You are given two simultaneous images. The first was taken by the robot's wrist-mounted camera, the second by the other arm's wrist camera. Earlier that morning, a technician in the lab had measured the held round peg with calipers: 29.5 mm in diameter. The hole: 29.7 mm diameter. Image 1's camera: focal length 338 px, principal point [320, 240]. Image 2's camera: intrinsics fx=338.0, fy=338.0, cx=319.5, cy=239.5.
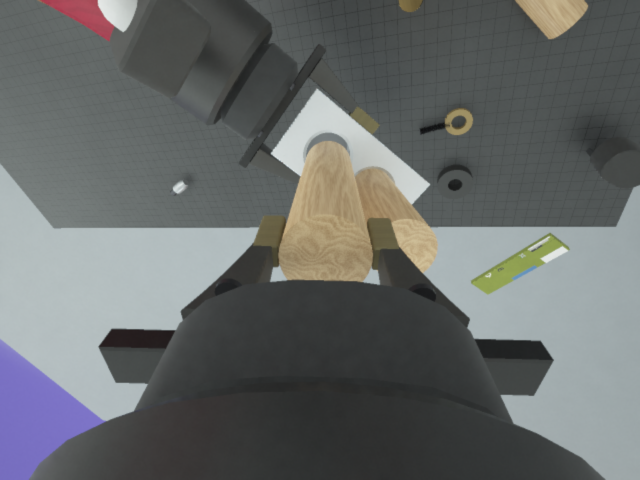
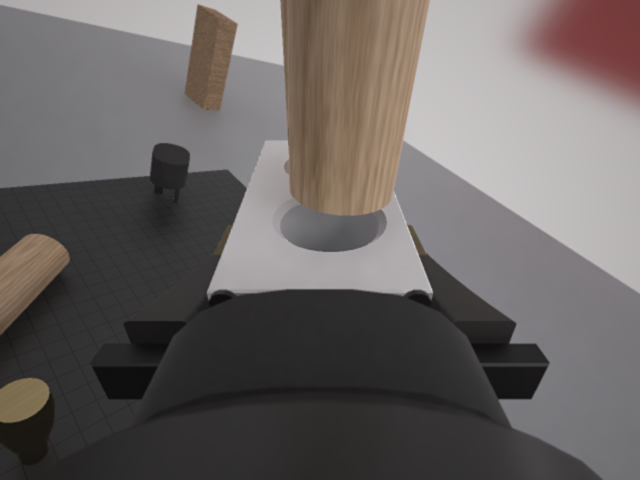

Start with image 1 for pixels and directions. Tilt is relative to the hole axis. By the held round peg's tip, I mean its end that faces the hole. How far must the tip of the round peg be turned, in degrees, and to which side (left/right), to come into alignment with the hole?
2 degrees, left
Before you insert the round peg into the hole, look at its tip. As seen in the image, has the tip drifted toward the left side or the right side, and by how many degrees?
The right side, 2 degrees
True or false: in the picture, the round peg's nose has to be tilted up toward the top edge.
False
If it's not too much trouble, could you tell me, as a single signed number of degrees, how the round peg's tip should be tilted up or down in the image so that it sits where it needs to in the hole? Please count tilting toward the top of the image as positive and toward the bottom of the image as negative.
-2°
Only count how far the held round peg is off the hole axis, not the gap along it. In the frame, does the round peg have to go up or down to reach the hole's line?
It has to go up in the frame.
